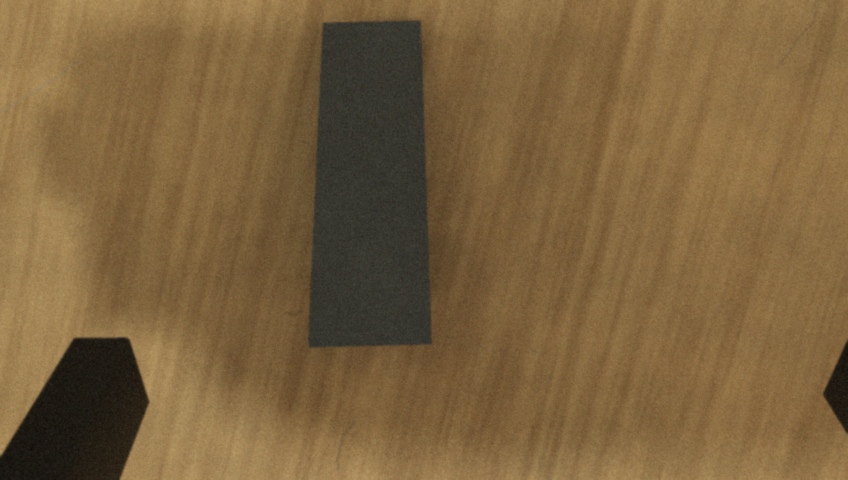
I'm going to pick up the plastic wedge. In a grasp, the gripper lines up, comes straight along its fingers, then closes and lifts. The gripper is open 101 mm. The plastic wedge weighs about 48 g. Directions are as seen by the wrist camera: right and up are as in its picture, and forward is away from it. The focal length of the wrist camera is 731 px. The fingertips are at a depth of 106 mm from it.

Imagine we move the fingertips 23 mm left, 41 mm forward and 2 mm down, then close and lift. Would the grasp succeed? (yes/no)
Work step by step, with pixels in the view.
Open fingertips: (105, 342) and (608, 336)
Their height above the table: 56 mm
Way in: clear.
Between the pads: nothing. They close 4 mm short of it.
Answer: no
